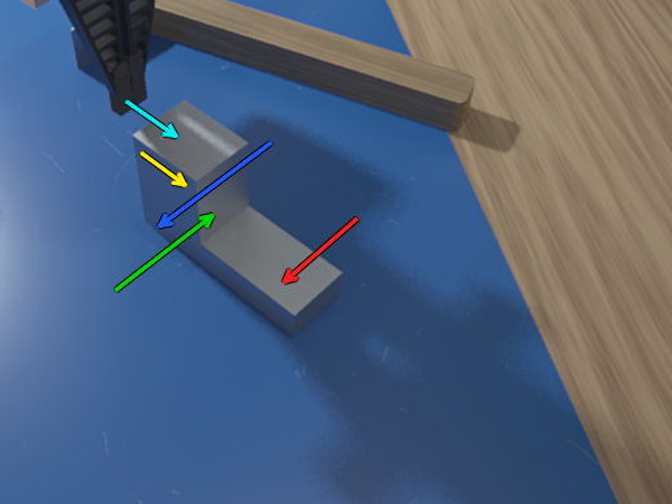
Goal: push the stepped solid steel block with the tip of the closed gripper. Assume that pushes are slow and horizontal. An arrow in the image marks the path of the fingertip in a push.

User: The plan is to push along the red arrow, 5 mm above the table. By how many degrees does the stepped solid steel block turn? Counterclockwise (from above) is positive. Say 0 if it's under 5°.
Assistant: -23
